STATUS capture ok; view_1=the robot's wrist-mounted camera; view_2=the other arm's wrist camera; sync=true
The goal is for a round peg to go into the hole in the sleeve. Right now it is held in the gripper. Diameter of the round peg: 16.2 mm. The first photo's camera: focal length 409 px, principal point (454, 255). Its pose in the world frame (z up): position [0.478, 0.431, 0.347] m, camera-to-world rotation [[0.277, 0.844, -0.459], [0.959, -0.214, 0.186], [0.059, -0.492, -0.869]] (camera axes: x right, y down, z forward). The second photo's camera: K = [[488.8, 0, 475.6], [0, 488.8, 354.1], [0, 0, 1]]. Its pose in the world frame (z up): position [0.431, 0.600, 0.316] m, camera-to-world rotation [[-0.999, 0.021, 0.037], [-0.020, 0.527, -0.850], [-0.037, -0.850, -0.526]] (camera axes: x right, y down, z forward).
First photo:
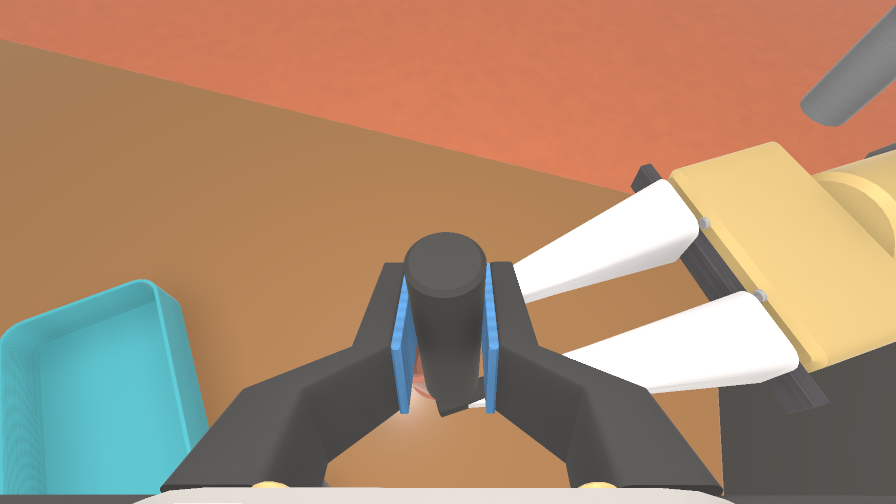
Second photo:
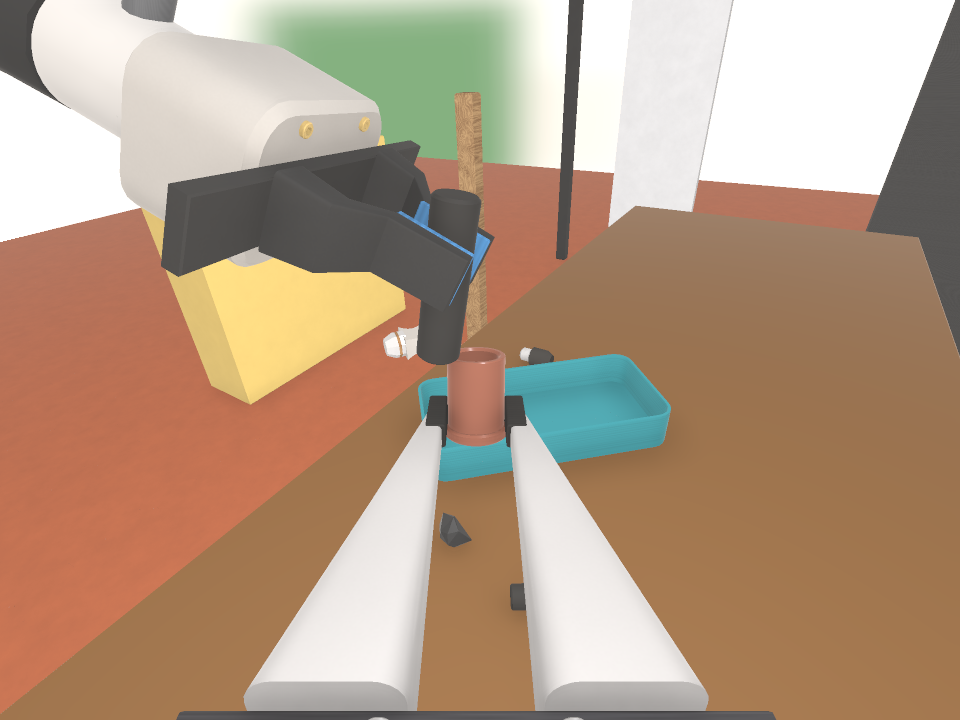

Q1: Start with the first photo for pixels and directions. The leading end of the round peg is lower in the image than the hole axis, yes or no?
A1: Yes
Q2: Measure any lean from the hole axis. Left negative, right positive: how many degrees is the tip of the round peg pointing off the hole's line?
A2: -11°
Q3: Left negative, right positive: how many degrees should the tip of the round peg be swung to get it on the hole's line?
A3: 11°
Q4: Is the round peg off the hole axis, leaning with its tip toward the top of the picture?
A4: No
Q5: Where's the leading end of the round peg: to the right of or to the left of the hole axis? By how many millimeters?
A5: Right, 12 mm
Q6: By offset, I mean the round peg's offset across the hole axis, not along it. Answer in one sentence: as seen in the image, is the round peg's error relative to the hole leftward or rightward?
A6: Its error is rightward.
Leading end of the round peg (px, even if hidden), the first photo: (451, 379)
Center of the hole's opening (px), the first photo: (417, 346)
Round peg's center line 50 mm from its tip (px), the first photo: (446, 286)
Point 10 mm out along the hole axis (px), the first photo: (408, 338)
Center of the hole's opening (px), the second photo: (476, 354)
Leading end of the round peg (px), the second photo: (437, 354)
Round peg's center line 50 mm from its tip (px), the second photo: (453, 222)
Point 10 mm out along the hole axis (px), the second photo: (476, 329)
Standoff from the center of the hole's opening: 2 mm
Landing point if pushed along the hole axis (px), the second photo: (437, 360)
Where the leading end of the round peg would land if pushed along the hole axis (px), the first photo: (453, 380)
